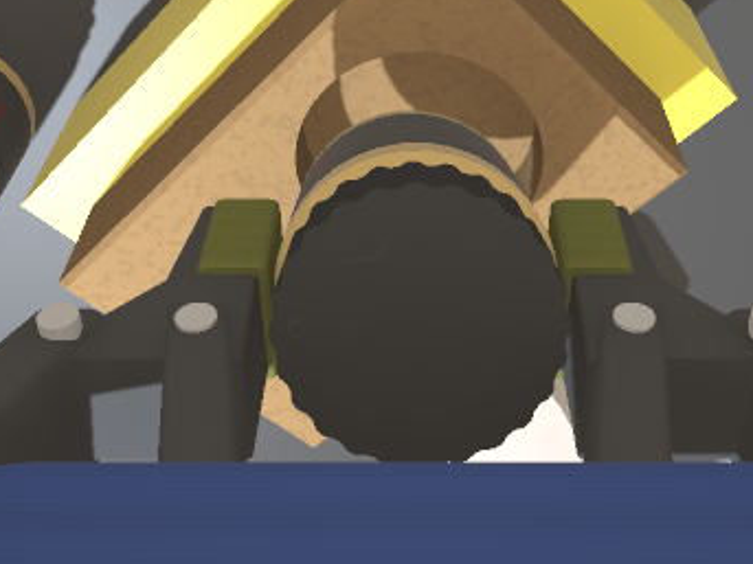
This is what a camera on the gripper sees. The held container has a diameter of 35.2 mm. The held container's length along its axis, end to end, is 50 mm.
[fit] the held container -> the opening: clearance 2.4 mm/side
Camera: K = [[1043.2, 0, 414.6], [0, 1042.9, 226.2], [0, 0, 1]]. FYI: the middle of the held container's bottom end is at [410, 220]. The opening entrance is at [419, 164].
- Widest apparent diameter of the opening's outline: 247 px
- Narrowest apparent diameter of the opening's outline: 209 px
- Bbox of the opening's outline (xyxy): [295, 52, 542, 261]
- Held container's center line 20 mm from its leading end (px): [413, 255]
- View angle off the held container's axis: 14°
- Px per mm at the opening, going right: 6.2
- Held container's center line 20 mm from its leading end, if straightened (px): [409, 302]
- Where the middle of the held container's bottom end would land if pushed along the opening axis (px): [410, 188]
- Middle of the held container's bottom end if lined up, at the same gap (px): [419, 196]
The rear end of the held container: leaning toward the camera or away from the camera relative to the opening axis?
Toward
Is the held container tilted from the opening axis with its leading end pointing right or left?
Left
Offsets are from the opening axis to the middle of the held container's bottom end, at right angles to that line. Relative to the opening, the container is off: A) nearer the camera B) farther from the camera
B
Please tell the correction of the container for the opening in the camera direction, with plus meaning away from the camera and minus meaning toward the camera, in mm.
-5 mm
